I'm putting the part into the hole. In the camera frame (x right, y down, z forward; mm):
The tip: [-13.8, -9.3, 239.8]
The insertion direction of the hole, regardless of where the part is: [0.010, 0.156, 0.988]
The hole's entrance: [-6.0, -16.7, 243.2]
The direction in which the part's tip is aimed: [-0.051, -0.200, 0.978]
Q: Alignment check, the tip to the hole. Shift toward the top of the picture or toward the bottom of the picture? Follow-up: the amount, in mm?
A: up, 7.8 mm
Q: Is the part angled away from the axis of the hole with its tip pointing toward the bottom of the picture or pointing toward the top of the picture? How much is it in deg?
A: up, 20°
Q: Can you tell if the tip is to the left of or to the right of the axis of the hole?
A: left
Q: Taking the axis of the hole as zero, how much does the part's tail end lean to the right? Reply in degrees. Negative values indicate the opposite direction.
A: 3
